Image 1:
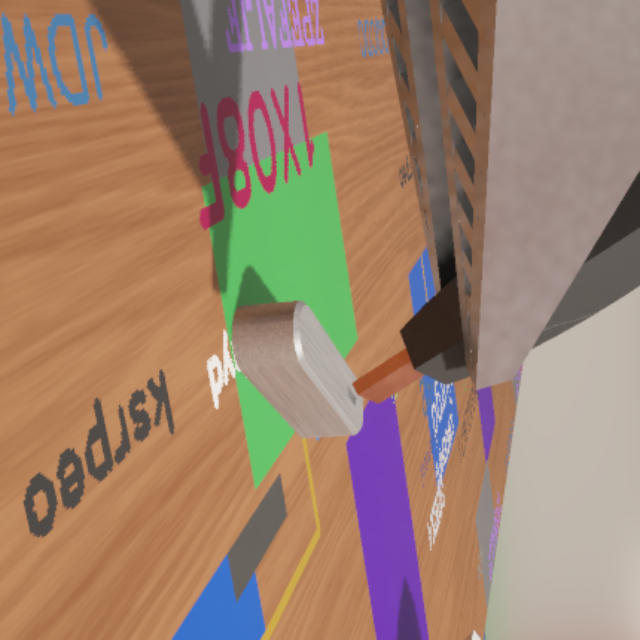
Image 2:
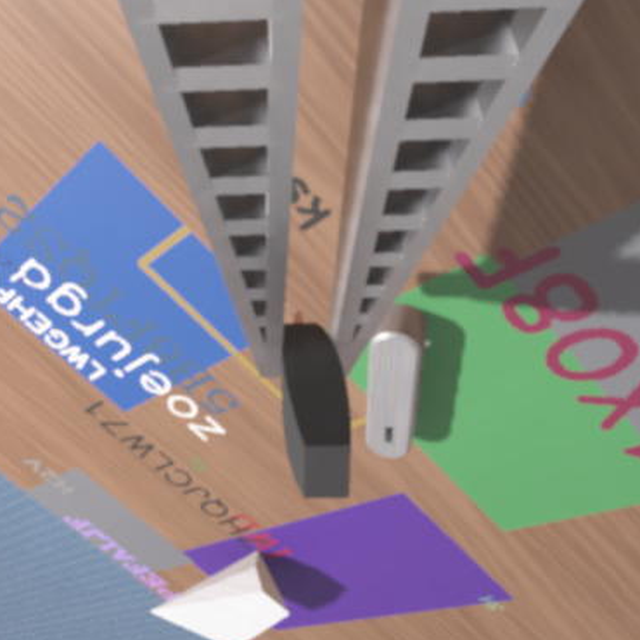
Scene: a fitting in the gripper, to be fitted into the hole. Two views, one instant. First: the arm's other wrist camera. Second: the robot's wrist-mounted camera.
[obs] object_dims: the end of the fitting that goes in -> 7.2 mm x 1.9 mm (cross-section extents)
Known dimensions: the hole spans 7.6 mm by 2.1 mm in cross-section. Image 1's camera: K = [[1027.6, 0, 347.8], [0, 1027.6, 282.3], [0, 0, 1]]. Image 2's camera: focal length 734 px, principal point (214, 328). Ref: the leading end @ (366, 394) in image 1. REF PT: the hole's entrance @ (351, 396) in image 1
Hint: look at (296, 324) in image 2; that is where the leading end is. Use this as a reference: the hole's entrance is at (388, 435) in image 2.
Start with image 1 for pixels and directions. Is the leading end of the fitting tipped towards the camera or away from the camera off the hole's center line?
away

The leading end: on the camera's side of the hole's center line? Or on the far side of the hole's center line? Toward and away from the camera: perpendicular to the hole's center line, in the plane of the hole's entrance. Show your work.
Image 1: leading end at (366, 394), hole at (351, 396)
Image 2: leading end at (296, 324), hole at (388, 435)
Let g be the gap along the axis, d the offset away from image 1's camera, and s the offset downward in image 1
s ≈ -0.1 mm
In image 1 it looks 2.2 mm out along the axis: 0.97 g + 0.24 d = 2.2
In image 2 it looks -25.4 mm across the axis (right is positive): 0.46 d - 0.89 s = -25.4
Solving: g = 16.0 mm, d = -55.4 mm
Answer: camera's side
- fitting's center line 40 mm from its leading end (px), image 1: (589, 251)
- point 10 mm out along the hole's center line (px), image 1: (399, 393)
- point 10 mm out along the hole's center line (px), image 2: (381, 462)
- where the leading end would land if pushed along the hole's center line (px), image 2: (314, 282)
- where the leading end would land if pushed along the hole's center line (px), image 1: (266, 401)

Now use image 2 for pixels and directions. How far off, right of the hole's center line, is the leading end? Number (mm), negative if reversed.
-29.8

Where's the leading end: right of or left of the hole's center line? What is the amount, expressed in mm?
left, 29.8 mm

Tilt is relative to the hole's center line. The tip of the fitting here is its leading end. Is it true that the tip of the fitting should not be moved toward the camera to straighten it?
No
